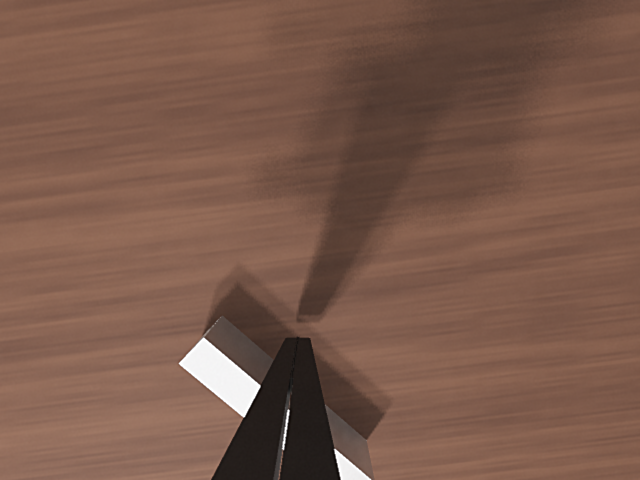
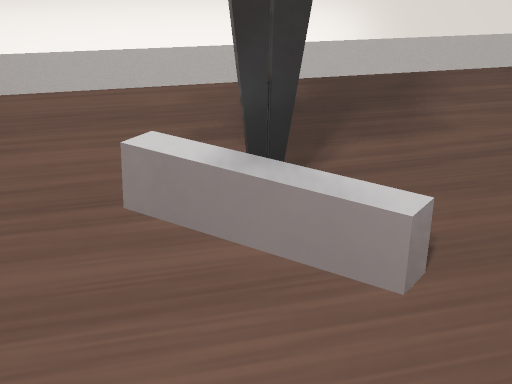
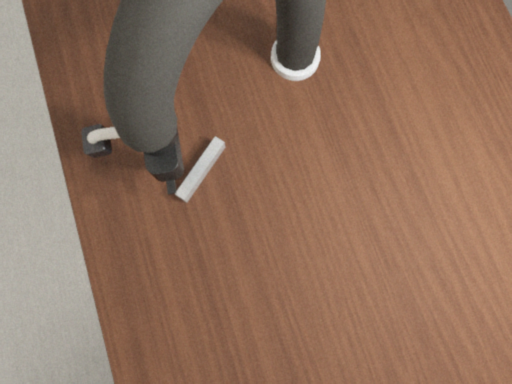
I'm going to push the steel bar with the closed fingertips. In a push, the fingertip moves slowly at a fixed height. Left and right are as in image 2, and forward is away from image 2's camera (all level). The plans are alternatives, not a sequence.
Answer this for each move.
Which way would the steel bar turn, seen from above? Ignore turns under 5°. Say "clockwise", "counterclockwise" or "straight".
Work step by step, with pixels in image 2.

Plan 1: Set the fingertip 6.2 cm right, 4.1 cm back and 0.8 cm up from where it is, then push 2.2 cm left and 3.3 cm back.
Center of mass: [263, 203]
Path: [437, 191] to [393, 229]
Looking along the push, its line passes 5.4 cm left of the center of mass.
Pushing on the left turns it clockwise.
Answer: clockwise

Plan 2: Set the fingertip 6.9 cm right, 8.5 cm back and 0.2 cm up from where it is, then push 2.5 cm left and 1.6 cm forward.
Center of mass: [263, 203]
Path: [489, 265] to [399, 240]
The line of the push goes through the center of mass.
That leaves almost no lever to turn it.
Answer: straight

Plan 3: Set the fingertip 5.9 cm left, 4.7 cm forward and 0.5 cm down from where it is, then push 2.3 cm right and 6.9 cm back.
Center of mass: [263, 203]
Path: [140, 144] to [174, 201]
Looking along the push, its line passes 2.7 cm right of the center of mass.
Pushing on the right turns it counterclockwise.
Answer: counterclockwise

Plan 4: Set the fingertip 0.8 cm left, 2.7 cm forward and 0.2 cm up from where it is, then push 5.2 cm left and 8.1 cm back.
Center of mass: [263, 203]
Path: [246, 145] to [93, 215]
Looking along the push, its line passes 4.2 cm right of the center of mass.
Pushing on the right turns it counterclockwise.
Answer: counterclockwise

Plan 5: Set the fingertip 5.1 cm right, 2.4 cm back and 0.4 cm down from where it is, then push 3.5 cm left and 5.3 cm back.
Center of mass: [263, 203]
Path: [395, 203] to [317, 265]
Looking along the push, its line passes 3.5 cm left of the center of mass.
Pushing on the left turns it clockwise.
Answer: clockwise
